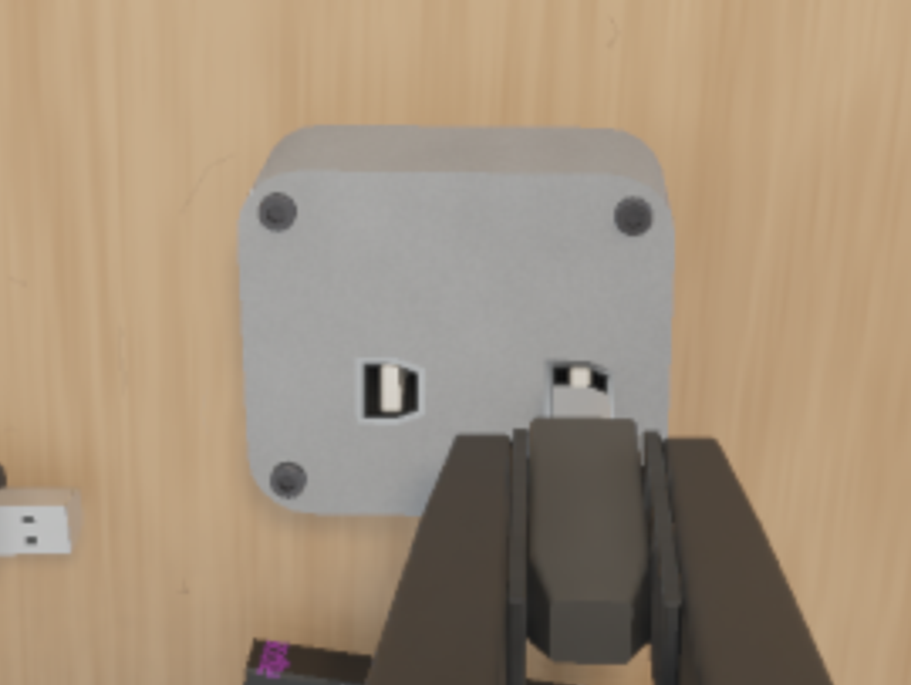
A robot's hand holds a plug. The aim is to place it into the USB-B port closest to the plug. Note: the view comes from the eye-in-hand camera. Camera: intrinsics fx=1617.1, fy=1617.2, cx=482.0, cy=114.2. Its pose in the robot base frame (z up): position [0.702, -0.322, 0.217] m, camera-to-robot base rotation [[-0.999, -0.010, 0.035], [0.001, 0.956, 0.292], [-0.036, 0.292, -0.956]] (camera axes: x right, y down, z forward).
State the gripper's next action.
It's lined up and straight, so guide it straight in.
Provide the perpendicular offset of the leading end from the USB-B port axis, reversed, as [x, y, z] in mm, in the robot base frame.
[0.0, -0.1, 0.0]
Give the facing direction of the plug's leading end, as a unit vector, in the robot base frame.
[0.00, 0.00, -1.00]
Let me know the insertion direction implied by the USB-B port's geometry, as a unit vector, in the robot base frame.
[0.00, 0.00, -1.00]
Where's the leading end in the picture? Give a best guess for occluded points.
(580, 413)
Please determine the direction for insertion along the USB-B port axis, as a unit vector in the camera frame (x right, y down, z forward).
[0.04, -0.29, 0.96]
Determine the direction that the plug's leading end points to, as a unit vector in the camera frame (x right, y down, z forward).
[0.04, -0.29, 0.96]
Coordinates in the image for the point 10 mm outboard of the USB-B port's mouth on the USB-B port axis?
(581, 429)
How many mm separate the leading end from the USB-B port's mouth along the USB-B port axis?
5.2 mm
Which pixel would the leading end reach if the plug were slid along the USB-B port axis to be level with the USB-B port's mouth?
(579, 394)
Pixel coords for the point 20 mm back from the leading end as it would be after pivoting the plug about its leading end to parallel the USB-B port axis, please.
(584, 491)
